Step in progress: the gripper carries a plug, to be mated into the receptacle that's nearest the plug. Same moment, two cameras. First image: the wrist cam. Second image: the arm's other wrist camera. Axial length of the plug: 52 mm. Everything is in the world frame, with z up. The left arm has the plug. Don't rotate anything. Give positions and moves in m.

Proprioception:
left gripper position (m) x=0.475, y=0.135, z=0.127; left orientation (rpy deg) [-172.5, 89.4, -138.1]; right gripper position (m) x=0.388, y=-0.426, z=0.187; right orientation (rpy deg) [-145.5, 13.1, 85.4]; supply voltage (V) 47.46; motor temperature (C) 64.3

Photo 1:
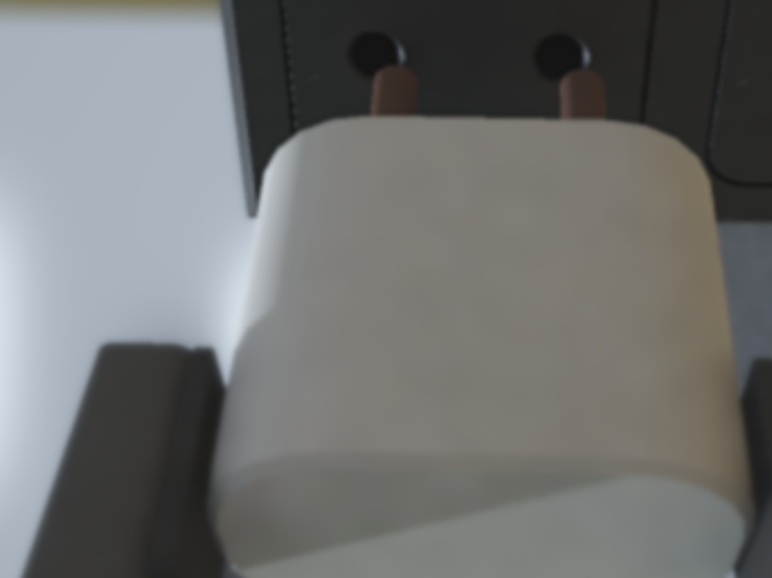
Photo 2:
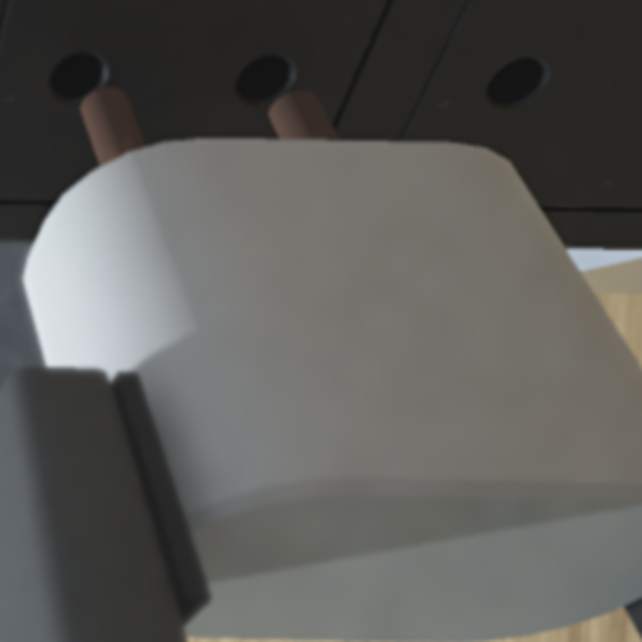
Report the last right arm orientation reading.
[-145.5, 13.1, 85.4]
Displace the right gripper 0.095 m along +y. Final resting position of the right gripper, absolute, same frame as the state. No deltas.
x=0.388, y=-0.331, z=0.187
